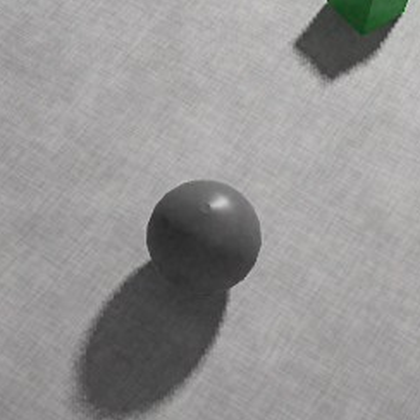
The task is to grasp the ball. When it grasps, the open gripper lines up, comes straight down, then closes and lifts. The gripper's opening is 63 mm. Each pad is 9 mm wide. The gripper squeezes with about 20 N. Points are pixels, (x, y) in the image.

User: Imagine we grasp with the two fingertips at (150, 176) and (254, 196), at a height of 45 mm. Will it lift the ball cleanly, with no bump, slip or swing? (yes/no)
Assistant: no
